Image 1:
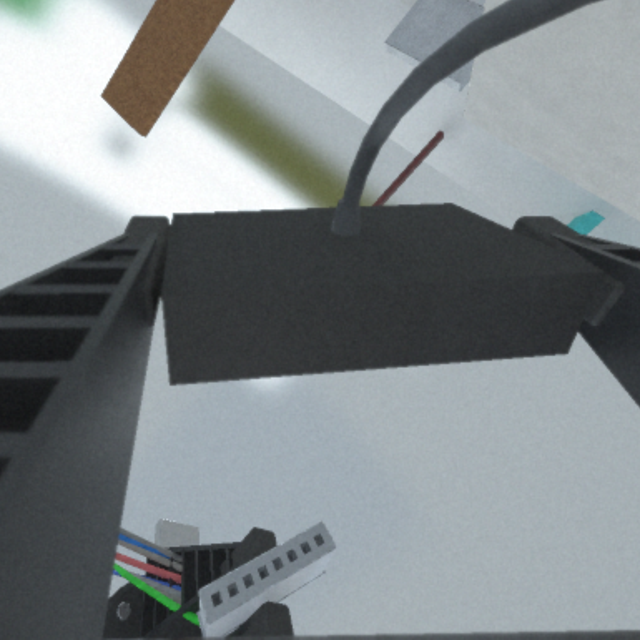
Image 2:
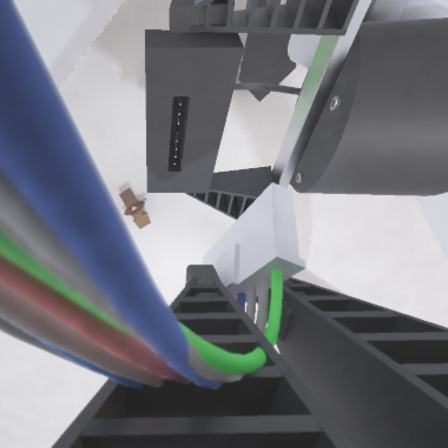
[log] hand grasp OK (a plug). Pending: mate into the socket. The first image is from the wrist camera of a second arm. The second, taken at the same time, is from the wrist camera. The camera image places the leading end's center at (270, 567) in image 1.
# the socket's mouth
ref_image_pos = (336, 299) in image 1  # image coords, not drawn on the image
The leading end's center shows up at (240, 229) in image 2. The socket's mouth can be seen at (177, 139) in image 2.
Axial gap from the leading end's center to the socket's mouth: 69.6 mm

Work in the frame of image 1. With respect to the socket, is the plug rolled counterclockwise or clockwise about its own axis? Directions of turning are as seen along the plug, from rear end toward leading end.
Clockwise

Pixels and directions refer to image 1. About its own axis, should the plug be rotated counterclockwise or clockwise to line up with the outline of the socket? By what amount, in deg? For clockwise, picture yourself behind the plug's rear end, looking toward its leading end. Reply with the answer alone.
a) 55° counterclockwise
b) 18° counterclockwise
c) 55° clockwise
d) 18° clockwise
b
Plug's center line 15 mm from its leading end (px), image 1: (265, 584)
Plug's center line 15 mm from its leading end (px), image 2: (238, 269)

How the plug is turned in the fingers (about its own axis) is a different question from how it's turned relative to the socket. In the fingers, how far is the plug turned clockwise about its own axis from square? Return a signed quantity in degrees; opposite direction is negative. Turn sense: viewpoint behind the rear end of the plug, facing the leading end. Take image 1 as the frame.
18
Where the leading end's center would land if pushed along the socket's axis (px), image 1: (285, 345)

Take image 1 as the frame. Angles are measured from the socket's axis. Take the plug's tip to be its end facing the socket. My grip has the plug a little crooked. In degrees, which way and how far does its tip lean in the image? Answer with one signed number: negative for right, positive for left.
-5°

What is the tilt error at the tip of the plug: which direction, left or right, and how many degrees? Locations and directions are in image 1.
Right, 5°

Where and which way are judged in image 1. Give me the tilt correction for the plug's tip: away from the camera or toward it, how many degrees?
Away from the camera, 11°
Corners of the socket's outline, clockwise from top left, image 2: (173, 96), (189, 96), (180, 171), (167, 171)

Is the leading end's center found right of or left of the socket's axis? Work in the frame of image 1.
Left

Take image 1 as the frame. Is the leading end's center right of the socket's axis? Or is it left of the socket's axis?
Left
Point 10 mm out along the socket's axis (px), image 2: (178, 152)
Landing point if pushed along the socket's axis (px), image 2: (212, 106)

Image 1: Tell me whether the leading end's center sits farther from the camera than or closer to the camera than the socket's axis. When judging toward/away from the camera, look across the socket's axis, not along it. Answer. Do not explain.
Closer

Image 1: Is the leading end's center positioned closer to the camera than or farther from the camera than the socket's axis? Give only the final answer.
Closer

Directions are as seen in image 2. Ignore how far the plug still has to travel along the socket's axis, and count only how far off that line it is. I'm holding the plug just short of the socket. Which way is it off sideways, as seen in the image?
Right.

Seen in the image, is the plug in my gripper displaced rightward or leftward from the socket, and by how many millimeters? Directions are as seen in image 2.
Rightward, 17.5 mm

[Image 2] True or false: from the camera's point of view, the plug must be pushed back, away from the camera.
True

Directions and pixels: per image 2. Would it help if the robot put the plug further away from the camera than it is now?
Yes
